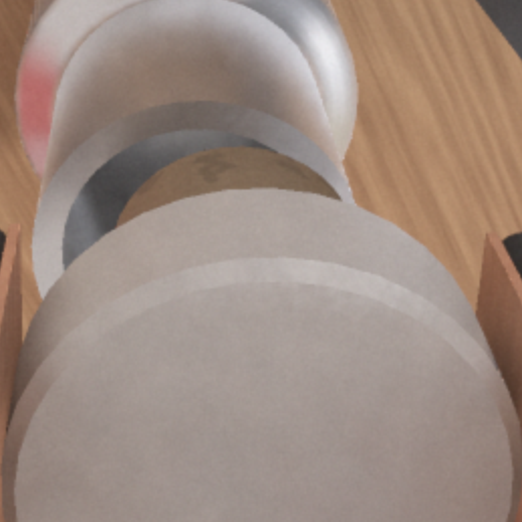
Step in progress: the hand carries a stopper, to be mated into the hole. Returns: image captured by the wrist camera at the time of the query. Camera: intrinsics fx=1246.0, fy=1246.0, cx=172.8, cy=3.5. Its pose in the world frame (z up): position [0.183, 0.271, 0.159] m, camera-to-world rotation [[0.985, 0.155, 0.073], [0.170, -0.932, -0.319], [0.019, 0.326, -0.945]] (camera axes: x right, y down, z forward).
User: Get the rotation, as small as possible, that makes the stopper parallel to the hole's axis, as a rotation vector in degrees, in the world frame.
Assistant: [0, 0, 0]
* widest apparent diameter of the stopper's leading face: 247 px
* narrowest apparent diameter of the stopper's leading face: 216 px

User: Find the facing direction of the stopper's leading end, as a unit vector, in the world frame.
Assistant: [0.00, 0.00, -1.00]

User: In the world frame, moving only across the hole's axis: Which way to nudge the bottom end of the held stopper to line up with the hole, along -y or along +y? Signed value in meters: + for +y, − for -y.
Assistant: -0.0040
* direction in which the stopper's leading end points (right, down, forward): [-0.02, -0.33, 0.95]
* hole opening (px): [197, 252]
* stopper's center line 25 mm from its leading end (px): [259, 459]

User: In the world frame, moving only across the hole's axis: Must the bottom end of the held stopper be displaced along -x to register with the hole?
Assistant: yes
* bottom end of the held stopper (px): [234, 258]
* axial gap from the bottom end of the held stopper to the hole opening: 0.0072 m

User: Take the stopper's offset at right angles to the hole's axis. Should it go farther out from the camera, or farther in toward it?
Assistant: Farther out from the camera, 3.3 mm.

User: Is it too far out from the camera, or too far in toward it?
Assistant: Too far in toward the camera, 3.3 mm.
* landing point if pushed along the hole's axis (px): [229, 216]
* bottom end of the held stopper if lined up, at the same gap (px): [200, 296]
